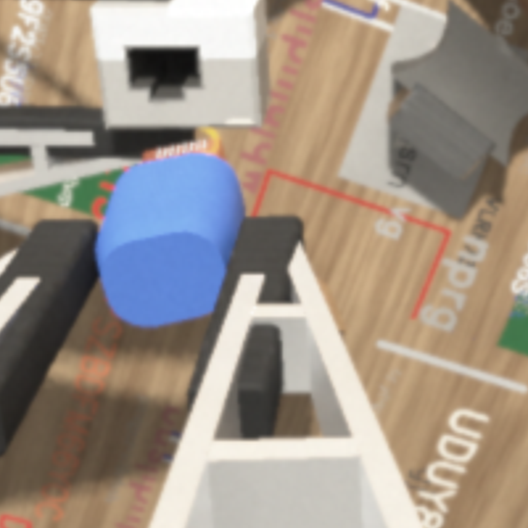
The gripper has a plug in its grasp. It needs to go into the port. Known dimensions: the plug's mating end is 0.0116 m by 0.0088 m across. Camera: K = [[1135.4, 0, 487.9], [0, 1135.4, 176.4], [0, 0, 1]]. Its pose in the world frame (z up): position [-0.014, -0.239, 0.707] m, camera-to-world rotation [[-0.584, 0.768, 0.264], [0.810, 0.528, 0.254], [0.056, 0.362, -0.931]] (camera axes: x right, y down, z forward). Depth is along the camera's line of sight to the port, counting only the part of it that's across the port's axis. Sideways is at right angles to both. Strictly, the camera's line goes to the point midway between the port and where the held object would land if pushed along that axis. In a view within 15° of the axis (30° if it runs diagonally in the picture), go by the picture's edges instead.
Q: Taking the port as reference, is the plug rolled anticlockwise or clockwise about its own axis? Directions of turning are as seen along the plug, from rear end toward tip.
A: anticlockwise
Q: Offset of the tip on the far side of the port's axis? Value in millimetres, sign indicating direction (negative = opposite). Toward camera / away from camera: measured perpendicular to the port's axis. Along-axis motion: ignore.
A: 1
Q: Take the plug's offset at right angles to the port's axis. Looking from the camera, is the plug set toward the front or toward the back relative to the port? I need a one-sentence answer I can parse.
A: It is set toward the back.
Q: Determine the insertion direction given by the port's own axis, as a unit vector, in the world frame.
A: [-0.02, -0.02, -1.00]
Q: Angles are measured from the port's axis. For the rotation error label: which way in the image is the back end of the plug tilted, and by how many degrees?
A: Right, 5°
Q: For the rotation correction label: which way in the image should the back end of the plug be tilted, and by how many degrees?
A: Left, 5°
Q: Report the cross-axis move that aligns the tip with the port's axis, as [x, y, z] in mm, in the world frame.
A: [-0.4, -10.9, 0.3]
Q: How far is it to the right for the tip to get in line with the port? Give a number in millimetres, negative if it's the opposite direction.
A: -11
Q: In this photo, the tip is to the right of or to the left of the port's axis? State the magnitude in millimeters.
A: right, 11 mm
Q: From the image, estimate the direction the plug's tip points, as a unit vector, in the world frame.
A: [0.04, -0.11, -0.99]
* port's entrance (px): (164, 67)
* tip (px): (188, 163)
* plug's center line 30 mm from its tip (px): (171, 249)
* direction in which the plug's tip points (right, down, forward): [-0.16, -0.39, 0.91]
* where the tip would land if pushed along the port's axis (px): (217, 102)
